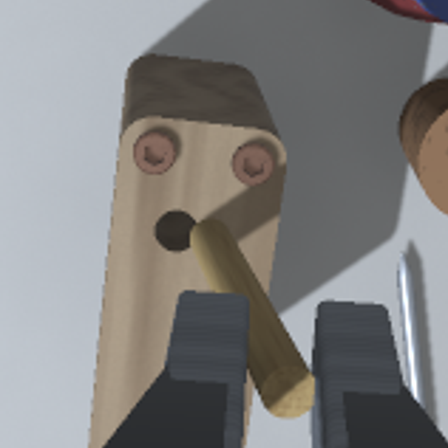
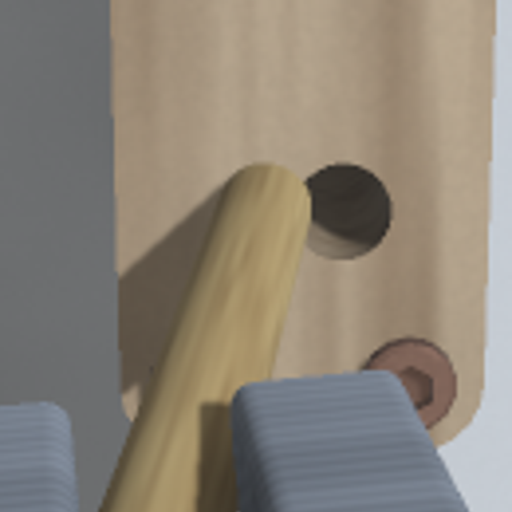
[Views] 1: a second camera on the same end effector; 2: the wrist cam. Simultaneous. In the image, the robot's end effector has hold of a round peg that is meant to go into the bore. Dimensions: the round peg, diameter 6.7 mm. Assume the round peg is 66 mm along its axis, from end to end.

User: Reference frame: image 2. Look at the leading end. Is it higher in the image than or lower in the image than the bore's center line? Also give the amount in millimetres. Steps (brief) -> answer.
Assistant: Leading end at (264, 208), bore at (342, 212)
Gap along the axis ≈ 0.5 mm
Pushed straight in, it lands at (264, 207)
Its miss has a component of 4.3 px toward the top of the picture
Scale that way ≈ 13.77 px/mm
Offset = 4.3 / 13.77 = 0.3 mm
=> Higher, 0.3 mm
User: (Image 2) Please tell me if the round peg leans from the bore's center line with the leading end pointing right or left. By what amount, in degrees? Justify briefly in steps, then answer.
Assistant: Leading end at (264, 208)
50 mm back along its center line: (184, 463)
If it were straight, that would be at (273, 438)
The difference has a component of 88.6 px left
At about 19.05 px/mm, that's 88.6 / 19.05 = 4.7 mm
Its rear end leans asin(4.7 / 50) = 5° that way, so its leading end points right
=> Right, 5°
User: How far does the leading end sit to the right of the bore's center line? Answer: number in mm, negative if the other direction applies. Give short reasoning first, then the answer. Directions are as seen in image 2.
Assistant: Leading end at (264, 208), bore at (342, 212)
Gap along the axis ≈ 0.5 mm
Pushed straight in, it lands at (264, 207)
Its miss has a component of 77.5 px left
Scale that way ≈ 14.08 px/mm
Offset = 77.5 / 14.08 = 5.5 mm
=> -5.5
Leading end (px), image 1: (210, 238)
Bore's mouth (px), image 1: (176, 231)
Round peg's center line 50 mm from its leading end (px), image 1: (265, 345)
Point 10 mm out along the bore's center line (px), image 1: (177, 249)
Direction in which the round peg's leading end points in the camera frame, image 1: [-0.19, -0.32, 0.93]
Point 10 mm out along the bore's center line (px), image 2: (347, 248)
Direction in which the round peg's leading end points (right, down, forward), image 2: [0.15, -0.39, 0.91]
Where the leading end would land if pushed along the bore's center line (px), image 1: (210, 237)
